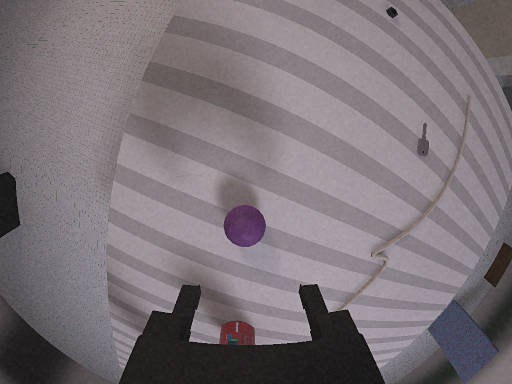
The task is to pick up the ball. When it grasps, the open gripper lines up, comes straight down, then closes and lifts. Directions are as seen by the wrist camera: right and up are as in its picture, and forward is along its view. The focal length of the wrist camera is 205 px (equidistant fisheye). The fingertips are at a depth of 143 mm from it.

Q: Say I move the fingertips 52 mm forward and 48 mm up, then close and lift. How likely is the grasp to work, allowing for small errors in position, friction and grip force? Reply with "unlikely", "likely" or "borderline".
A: likely

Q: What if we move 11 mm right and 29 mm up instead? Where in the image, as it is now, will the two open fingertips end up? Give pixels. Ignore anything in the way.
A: (212, 254) and (315, 253)

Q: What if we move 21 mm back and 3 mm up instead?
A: (193, 298) and (305, 297)

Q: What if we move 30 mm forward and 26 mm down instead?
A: (210, 298) and (291, 297)

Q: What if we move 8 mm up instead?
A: (199, 278) and (299, 278)

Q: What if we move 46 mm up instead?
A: (197, 230) and (302, 230)

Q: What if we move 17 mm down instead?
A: (202, 306) and (297, 306)

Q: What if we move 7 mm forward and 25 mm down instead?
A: (205, 310) and (295, 309)

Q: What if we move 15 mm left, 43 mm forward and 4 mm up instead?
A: (196, 263) and (274, 265)
